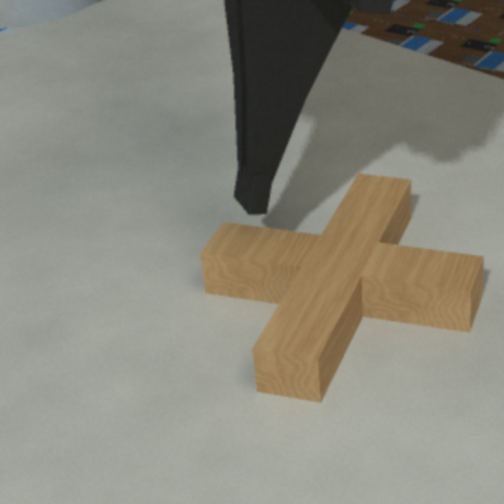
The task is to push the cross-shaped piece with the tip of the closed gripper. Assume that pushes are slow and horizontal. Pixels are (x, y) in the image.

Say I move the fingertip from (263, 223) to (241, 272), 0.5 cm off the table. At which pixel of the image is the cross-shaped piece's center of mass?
(341, 275)

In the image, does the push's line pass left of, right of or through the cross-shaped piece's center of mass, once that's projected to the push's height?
Left of it

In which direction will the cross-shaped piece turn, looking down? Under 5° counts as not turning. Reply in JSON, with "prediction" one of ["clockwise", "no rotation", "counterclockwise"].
{"prediction": "counterclockwise"}
